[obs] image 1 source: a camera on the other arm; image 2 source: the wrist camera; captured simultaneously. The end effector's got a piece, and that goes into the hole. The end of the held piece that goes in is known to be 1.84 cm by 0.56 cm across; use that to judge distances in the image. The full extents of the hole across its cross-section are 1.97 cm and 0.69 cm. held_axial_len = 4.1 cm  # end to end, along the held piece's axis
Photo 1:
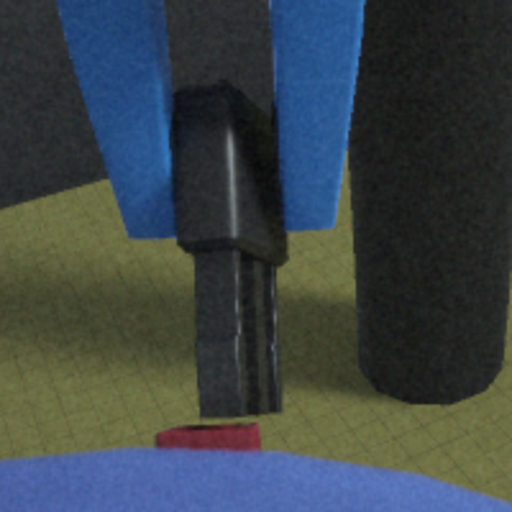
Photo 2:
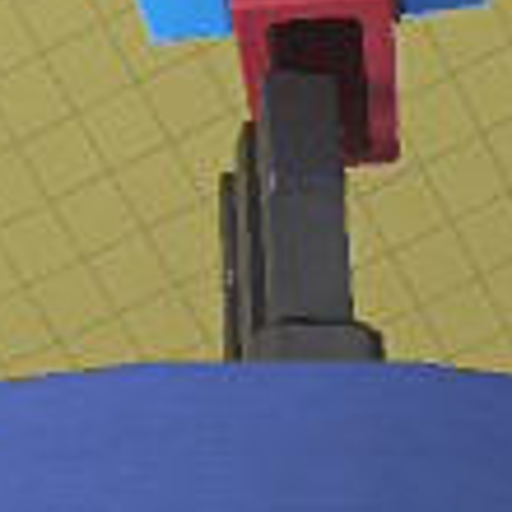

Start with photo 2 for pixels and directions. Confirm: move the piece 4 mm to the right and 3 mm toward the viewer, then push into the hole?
Not yet. Turn the piece 17.3° anticlockwise, as seen from its tail end. Then make that move, and push it straight in.
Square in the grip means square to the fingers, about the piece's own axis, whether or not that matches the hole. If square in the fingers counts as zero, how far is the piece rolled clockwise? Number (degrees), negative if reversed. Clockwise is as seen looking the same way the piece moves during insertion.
17.3
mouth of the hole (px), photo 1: (212, 427)
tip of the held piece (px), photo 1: (243, 416)
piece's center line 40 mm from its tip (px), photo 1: (229, 113)
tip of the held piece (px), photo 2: (274, 131)
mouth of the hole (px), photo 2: (321, 92)
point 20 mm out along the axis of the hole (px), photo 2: (338, 339)
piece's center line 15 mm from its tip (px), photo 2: (283, 311)
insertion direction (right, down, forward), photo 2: [-0.04, -0.76, 0.65]
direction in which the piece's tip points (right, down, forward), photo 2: [-0.04, -0.76, 0.65]
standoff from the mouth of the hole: 1 mm
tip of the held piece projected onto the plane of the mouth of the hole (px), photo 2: (274, 118)
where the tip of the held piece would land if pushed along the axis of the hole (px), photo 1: (244, 425)
